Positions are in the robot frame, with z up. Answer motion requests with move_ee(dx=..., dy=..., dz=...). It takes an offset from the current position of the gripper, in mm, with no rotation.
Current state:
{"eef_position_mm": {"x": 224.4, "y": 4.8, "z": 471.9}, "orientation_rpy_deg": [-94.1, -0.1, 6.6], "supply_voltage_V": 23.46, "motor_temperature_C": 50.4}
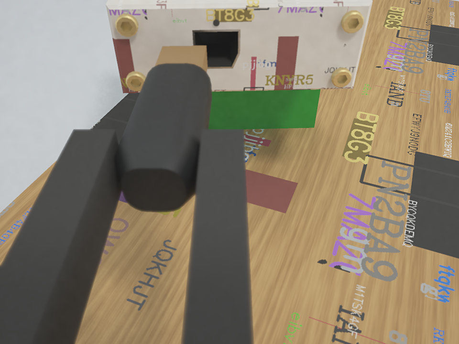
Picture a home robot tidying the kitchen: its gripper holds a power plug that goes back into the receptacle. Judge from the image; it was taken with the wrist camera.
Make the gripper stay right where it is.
move_ee(dx=0.0, dy=0.0, dz=0.0)
